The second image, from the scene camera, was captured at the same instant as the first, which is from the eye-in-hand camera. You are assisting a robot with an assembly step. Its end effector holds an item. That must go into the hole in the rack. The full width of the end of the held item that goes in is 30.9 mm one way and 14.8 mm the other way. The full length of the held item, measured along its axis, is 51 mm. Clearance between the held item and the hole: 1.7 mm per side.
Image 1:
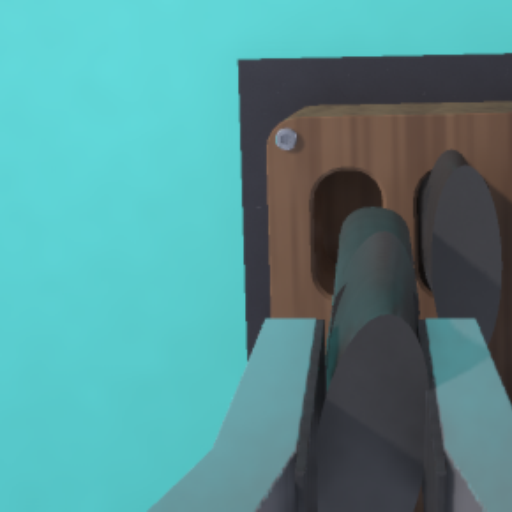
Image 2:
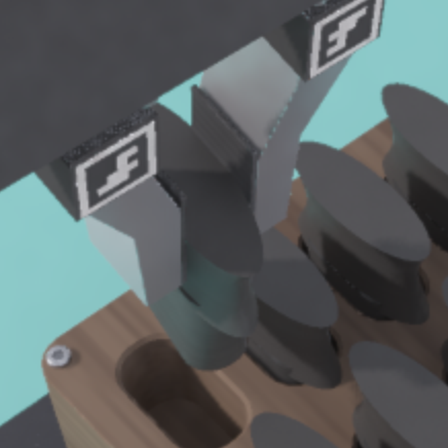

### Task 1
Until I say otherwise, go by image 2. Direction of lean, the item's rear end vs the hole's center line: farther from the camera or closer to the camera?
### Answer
closer
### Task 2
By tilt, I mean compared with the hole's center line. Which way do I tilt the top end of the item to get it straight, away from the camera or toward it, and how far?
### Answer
Away from the camera, 9 degrees
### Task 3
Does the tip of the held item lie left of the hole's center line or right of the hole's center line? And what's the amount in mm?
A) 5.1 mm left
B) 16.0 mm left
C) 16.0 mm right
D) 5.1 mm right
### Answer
D
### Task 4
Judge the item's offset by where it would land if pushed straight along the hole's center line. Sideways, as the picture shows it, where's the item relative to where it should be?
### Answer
Too far right
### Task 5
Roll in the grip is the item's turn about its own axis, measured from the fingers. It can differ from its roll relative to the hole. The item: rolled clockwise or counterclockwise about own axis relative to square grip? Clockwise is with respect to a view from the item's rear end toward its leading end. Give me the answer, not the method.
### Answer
clockwise
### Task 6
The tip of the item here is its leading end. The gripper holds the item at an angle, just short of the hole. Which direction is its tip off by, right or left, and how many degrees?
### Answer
Left, 5 degrees
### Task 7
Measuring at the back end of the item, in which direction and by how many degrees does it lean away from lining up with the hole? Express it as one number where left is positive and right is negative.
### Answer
-5°
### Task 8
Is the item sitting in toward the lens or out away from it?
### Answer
out
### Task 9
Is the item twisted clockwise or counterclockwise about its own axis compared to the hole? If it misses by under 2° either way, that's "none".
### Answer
clockwise
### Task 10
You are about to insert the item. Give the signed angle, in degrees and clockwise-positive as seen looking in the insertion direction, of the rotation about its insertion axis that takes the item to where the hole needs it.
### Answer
-8°
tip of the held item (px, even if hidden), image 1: [370, 269]
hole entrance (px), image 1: [348, 236]
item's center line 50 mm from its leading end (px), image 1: [370, 448]
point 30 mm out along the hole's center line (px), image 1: [343, 275]
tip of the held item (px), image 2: [191, 313]
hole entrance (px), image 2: [182, 392]
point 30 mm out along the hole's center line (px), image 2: [166, 315]
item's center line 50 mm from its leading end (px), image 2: [192, 189]
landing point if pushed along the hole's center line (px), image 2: [203, 379]
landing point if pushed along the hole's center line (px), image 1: [370, 236]
